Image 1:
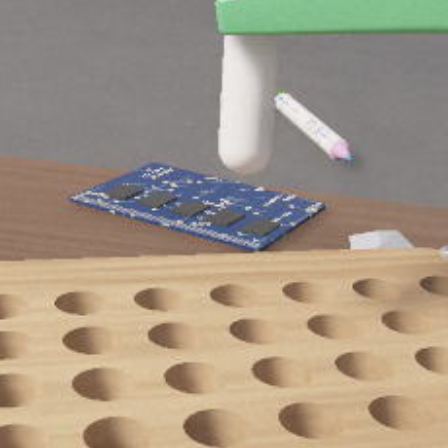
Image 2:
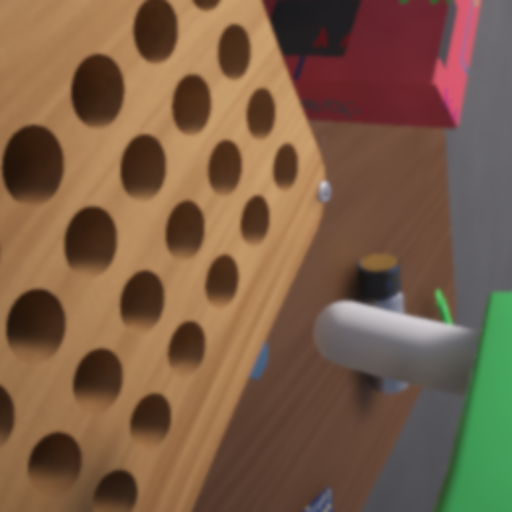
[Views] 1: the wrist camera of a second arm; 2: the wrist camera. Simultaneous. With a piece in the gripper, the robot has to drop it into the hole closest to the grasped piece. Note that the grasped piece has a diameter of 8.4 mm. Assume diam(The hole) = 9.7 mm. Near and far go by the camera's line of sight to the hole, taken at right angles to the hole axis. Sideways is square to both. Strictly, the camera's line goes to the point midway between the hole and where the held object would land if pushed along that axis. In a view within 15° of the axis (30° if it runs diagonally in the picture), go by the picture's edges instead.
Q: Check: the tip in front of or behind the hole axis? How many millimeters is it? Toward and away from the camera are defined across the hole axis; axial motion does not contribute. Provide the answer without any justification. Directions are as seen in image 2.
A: Behind, 3 mm
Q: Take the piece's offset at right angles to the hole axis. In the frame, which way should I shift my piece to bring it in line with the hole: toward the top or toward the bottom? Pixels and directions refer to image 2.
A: bottom
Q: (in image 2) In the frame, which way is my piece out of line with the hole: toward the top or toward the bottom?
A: top
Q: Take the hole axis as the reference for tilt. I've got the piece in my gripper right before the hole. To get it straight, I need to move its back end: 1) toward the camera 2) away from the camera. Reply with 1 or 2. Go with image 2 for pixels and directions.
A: 1
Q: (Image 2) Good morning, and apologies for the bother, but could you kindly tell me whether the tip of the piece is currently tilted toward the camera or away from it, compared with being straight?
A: Toward
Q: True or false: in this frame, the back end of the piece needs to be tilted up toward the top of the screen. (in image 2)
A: True
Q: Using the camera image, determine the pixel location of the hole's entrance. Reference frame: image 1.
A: (257, 330)
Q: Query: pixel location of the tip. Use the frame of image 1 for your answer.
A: (243, 173)
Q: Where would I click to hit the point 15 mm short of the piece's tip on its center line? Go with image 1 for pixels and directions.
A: (249, 75)
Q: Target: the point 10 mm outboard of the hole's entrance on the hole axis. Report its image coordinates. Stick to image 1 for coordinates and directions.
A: (262, 276)
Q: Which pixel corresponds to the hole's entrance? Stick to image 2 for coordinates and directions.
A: (143, 302)
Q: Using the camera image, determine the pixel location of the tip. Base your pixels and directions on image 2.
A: (316, 325)
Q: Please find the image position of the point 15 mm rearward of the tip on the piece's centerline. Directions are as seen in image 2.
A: (429, 354)
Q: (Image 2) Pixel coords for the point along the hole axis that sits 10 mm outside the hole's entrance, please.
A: (193, 318)
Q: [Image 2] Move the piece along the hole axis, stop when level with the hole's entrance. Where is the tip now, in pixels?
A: (161, 285)
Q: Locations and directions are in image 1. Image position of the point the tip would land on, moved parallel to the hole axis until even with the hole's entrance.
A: (230, 328)
